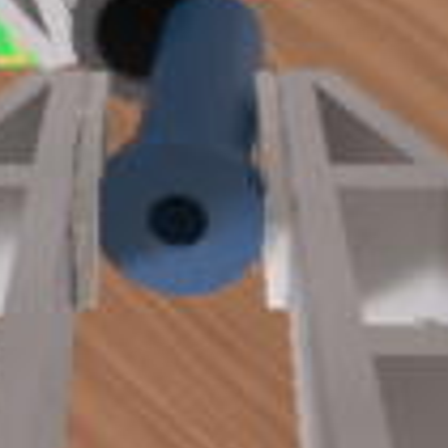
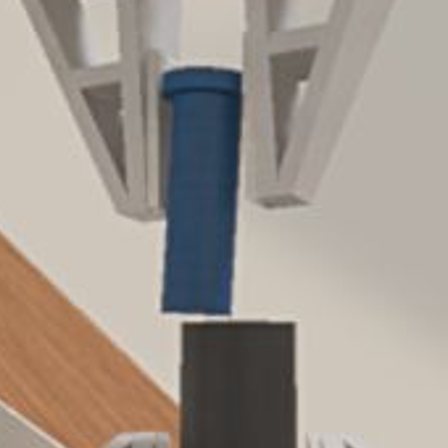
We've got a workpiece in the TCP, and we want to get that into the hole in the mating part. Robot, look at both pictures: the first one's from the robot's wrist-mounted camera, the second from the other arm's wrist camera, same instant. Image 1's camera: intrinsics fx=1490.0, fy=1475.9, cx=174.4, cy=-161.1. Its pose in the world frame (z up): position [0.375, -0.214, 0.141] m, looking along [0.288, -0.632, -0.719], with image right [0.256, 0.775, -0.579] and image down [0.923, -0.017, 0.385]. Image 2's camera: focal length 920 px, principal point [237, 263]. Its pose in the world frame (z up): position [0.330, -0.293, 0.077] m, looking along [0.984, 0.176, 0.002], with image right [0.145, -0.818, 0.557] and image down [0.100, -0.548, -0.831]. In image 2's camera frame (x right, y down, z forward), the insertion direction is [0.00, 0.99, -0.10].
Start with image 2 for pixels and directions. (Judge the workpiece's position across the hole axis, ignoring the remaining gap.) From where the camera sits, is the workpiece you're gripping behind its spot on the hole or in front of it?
Behind
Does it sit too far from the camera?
Yes.
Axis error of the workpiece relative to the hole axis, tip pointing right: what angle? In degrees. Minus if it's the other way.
-3
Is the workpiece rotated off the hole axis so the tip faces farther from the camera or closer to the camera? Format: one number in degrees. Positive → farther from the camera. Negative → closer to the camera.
+2
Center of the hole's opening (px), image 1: [150, 33]
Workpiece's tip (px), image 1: [214, 38]
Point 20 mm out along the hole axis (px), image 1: [129, 186]
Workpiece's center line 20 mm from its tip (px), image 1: [184, 189]
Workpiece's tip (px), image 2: [196, 314]
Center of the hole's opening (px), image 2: [238, 322]
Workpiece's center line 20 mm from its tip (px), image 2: [208, 112]
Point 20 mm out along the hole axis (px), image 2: [238, 117]
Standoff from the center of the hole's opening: 1 mm
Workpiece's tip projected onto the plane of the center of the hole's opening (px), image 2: [195, 323]
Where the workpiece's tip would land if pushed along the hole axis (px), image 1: [214, 33]
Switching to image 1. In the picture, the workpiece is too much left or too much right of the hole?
Too much right
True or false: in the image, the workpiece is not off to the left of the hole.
True
